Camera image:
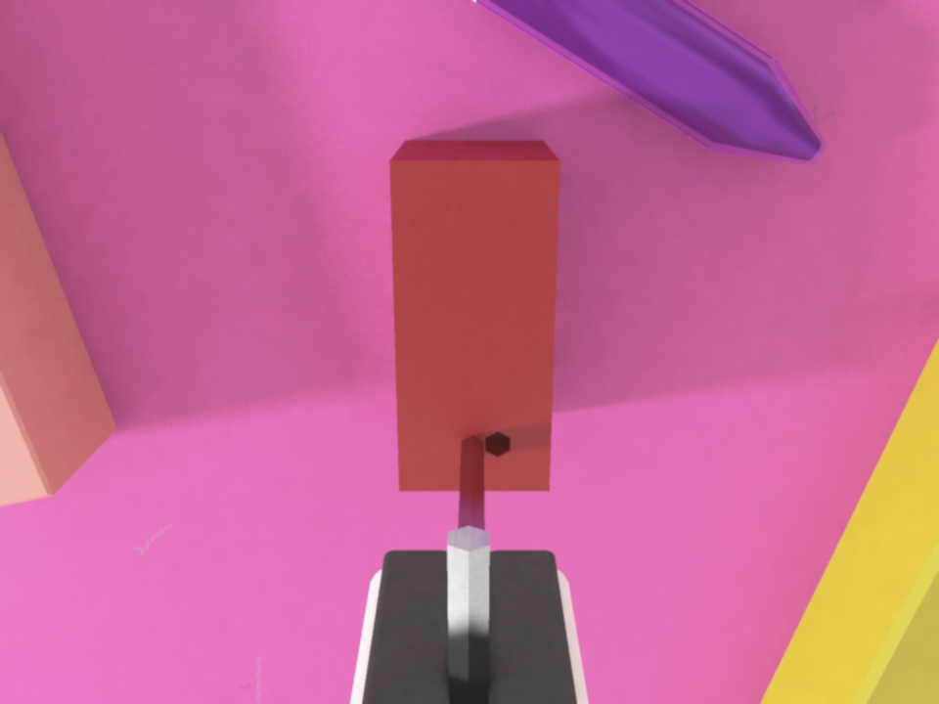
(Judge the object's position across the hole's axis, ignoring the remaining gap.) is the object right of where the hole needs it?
no
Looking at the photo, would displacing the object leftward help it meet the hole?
No
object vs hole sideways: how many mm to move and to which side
4 mm, right
